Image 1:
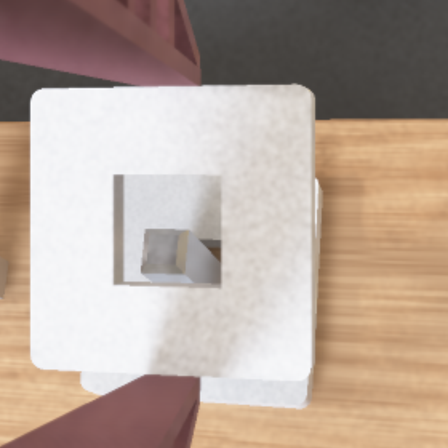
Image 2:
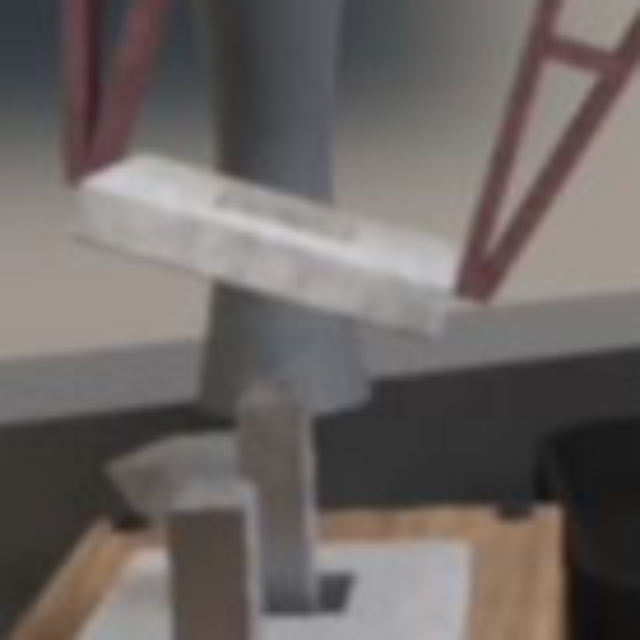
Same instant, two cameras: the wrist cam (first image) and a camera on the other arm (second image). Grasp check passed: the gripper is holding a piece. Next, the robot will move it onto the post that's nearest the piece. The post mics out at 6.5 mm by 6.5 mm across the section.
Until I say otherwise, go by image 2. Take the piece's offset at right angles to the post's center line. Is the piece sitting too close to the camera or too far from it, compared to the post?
Too far

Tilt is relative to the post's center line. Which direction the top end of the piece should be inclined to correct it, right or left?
It should be inclined to the left.

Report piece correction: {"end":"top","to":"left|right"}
{"end":"top","to":"left"}
